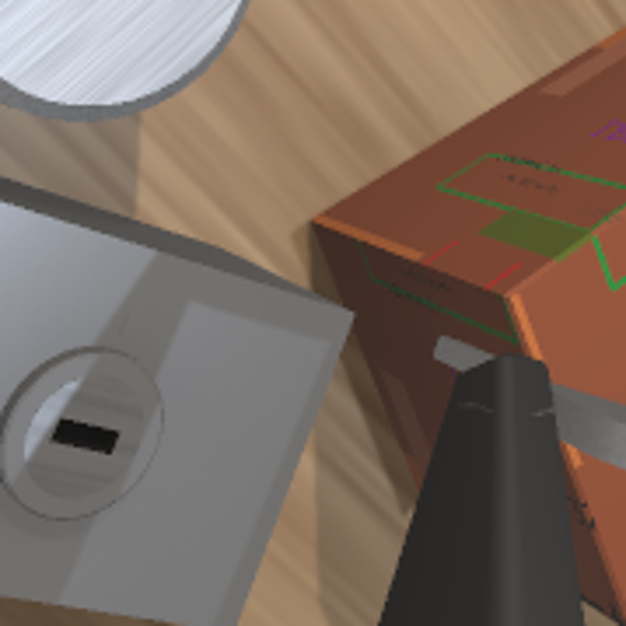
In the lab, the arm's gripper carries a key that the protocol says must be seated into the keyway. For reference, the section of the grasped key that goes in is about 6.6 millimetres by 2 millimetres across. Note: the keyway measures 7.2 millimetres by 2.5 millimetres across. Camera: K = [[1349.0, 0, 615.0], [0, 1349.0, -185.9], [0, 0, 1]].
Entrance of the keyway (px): [85, 436]
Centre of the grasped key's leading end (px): [446, 347]
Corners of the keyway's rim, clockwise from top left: [60, 417], [120, 431], [110, 455], [49, 441]
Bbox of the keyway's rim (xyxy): [49, 417, 120, 455]
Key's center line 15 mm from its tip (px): [528, 386]
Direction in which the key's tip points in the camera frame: [-0.61, 0.07, 0.79]
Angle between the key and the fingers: 61°
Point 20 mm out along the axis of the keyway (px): [147, 497]
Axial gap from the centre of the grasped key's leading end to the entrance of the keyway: 3.20 cm
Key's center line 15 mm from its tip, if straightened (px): [528, 386]
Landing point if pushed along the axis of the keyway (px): [312, 283]
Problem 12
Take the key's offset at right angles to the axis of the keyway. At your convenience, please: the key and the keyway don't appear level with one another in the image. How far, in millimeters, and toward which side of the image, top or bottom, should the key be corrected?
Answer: Toward the bottom, 12.1 mm
